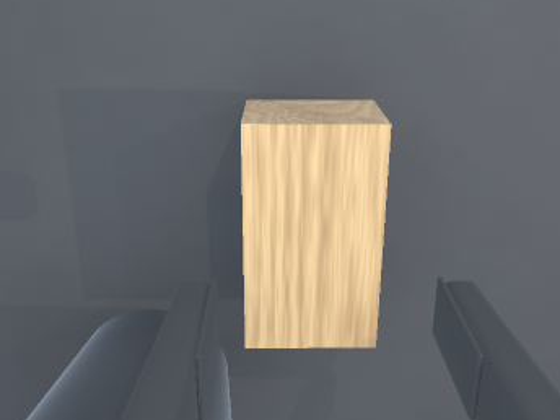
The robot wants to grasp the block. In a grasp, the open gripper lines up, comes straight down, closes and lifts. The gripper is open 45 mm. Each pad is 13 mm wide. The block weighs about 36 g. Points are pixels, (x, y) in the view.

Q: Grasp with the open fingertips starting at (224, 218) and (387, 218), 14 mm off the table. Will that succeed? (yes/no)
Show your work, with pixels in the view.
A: Way in: clear.
The fingers overlap it by 13 mm from their tips.
Width at the pads: 35 mm
Once gripped, the pads press on it head-on.
Weight: about 36 g
Center of mass: (310, 222), 1 mm horizontally from the middle of where it's gripped
The pads can hold that.
Answer: yes
